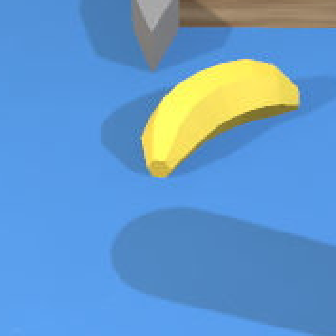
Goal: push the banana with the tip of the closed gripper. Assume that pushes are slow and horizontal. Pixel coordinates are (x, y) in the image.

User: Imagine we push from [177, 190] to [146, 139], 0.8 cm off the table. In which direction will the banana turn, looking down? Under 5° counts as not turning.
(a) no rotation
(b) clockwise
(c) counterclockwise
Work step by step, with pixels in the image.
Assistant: In the image, it goes mostly up.
The center of mass is at [214, 107]. Projected to the push's height, it's at [214, 116].
The push's line passes left of the center of mass.
Pushing up, left of the center of mass, turns it clockwise.
Answer: b
